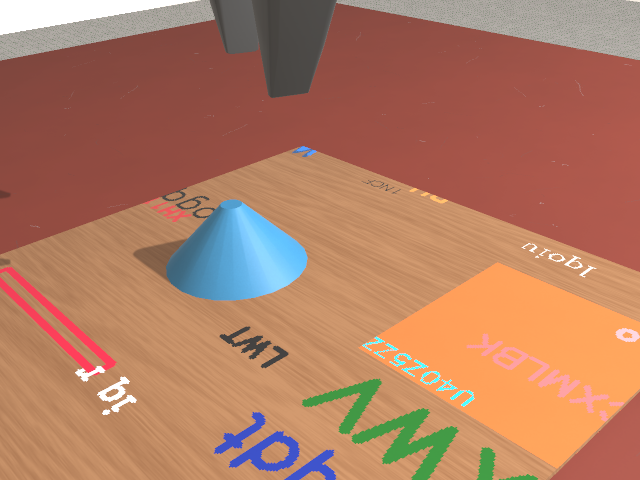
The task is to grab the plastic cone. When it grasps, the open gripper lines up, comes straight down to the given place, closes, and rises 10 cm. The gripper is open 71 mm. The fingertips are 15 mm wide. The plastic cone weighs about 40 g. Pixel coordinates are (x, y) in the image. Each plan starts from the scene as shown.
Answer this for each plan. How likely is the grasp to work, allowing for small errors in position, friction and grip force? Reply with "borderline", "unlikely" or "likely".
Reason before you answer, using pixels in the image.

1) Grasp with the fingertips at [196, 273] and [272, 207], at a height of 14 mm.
Way in: clear.
The fingers overlap it by 17 mm from their tips.
They meet a corner or a slope.
That's too steep for friction to hold.
Answer: unlikely

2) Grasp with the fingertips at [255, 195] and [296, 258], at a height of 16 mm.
Way in: clear.
The fingers overlap it by 7 mm from their tips.
They meet a corner or a slope.
That's too steep for friction to hold.
Answer: unlikely
